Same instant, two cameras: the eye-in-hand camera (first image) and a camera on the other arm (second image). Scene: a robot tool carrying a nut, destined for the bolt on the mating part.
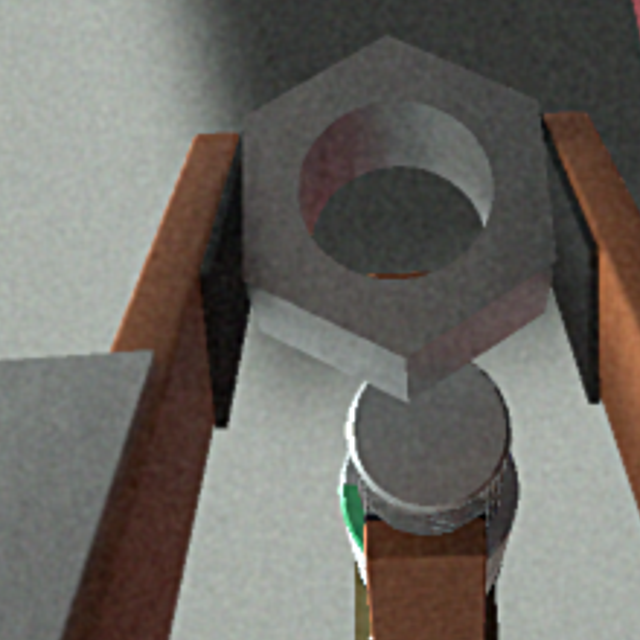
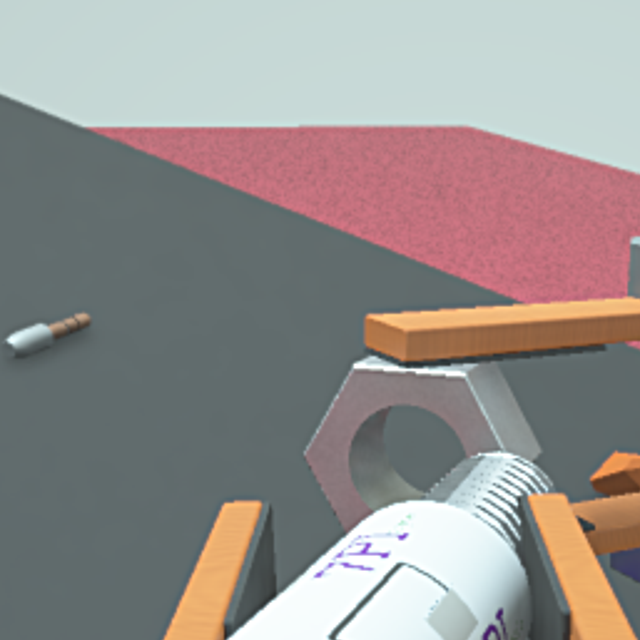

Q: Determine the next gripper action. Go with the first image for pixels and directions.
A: Shift the nut 3 mm right and 18 mm to the near side. Then guide it straight on.
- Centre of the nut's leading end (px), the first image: [398, 246]
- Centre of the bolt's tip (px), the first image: [429, 427]
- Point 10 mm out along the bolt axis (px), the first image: [429, 405]
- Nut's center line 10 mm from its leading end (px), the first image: [397, 213]
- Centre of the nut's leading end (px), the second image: [407, 466]
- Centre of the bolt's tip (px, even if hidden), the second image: [500, 513]
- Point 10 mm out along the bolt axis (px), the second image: [516, 494]
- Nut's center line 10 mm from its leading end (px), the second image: [426, 450]
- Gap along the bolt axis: 11 mm
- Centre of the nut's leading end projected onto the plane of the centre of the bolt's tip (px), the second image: [384, 486]
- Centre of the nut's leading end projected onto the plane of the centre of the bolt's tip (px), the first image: [400, 279]
